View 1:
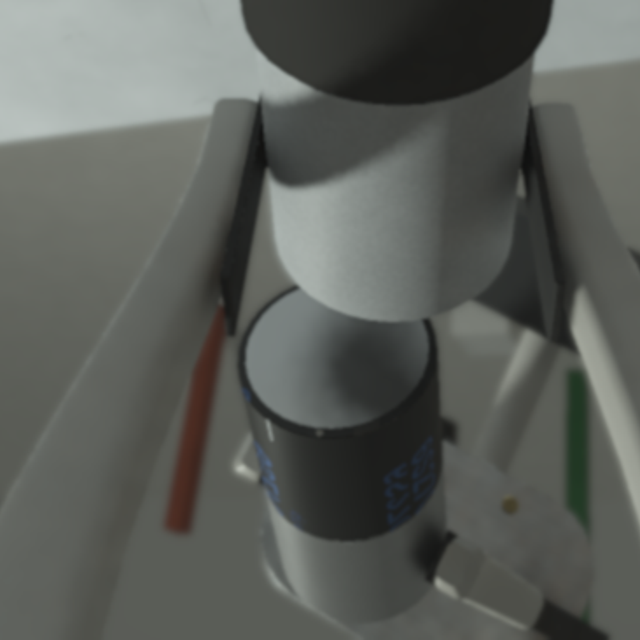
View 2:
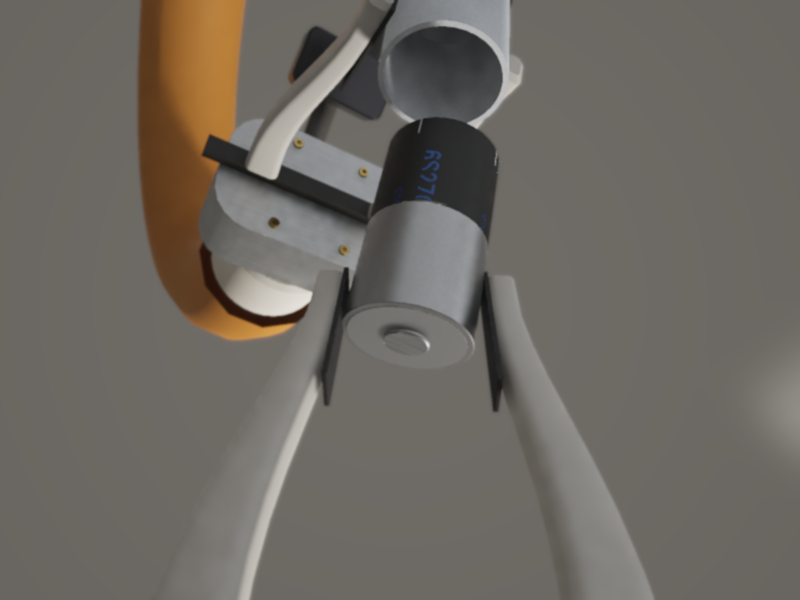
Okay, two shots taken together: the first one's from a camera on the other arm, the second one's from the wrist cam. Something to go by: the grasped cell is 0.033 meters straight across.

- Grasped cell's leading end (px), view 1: (337, 349)
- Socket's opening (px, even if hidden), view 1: (393, 224)
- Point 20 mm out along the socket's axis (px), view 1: (391, 301)
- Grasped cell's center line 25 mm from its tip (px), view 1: (349, 437)
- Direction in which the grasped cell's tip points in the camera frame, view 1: [-0.06, -0.76, -0.64]
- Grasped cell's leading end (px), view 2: (443, 160)
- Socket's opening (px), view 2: (442, 80)
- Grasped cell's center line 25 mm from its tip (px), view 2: (429, 225)
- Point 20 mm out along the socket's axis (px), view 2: (437, 128)
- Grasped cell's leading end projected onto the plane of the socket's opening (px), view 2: (446, 120)
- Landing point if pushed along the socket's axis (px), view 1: (334, 283)
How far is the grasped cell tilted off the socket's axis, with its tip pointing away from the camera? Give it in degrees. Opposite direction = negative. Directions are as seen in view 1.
+3
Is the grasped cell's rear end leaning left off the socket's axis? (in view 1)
No
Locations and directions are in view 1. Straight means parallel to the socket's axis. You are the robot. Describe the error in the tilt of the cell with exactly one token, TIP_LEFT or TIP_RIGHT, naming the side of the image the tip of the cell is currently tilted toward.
TIP_LEFT
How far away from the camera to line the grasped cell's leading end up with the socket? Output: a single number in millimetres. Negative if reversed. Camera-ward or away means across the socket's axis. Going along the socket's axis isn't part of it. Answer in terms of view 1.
+11.7
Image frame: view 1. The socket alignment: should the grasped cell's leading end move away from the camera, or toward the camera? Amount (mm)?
Away, 11.7 mm
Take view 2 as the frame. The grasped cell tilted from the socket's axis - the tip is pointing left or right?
Right
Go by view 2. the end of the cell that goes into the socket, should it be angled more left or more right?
left
